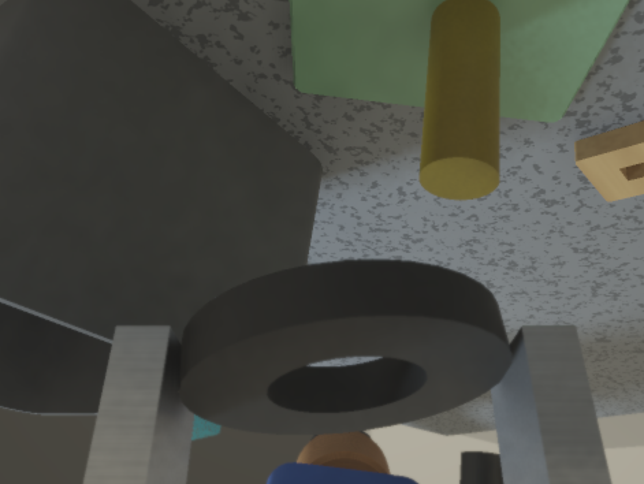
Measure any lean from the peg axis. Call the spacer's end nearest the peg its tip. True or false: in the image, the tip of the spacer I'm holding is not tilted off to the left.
False

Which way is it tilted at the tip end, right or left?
left

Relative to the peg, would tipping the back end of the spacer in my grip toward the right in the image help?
No

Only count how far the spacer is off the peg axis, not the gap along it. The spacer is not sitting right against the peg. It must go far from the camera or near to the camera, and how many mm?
Near to the camera, by 1.2 mm.

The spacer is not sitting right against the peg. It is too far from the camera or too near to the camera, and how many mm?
Too far from the camera, by 1.2 mm.

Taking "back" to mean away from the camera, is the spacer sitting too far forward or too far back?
too far back

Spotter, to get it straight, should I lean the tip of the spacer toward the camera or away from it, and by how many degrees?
Toward the camera, 5°

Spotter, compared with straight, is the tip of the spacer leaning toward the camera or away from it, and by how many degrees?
Away from the camera, 5°

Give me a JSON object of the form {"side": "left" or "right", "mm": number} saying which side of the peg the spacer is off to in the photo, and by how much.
{"side": "left", "mm": 17.8}

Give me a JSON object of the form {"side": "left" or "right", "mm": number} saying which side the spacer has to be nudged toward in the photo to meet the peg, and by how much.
{"side": "right", "mm": 17.8}
